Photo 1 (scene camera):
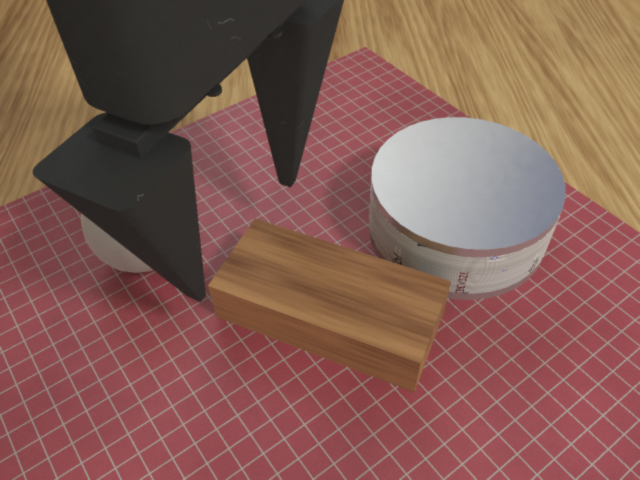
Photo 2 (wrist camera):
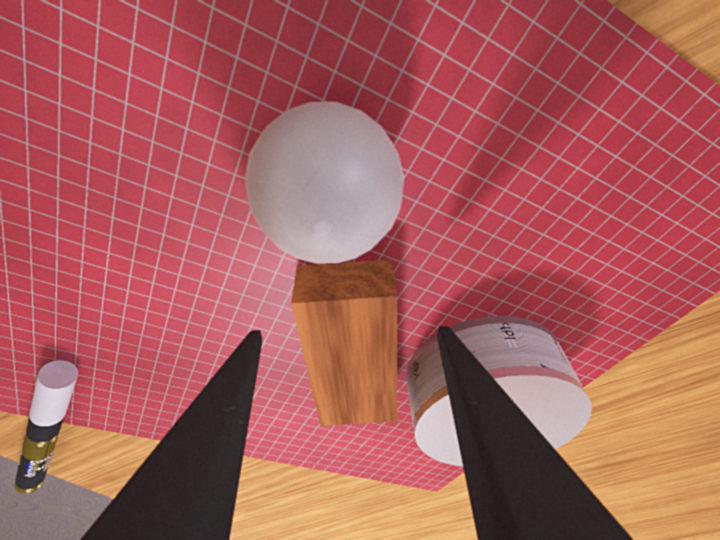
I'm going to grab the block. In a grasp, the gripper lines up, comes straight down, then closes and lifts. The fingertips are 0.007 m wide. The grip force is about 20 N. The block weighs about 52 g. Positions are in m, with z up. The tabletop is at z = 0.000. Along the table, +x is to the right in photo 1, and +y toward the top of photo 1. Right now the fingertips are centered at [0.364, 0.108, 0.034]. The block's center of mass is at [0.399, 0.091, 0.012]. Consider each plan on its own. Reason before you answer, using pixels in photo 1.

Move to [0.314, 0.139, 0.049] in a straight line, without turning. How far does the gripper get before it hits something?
Path of the gripper's tip: [245, 235] to [131, 161]
Height above the table: 0.034 m to 0.049 m
Nothing is in the way.
Answer: All the way

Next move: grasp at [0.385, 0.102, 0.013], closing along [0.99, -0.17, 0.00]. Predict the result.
Open fingertips: [223, 267] and [372, 285]
Their height above the table: 0.013 m
Way in: a finger hits the block at [373, 277].
Answer: A finger hits the block on the way in.

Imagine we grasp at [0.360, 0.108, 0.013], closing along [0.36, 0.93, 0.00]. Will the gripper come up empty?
Open fingertips: [206, 328] and [272, 217]
Their height above the table: 0.013 m
Way in: clear.
The fingers overlap it by 0.011 m from their tips.
Width at the pads: 0.040 m
Once gripped, the pads press on it head-on.
Weight: about 52 g
Center of mass: [329, 299], 0.043 m horizontally from the middle of where it's gripped
The pads can hold that.
Answer: No
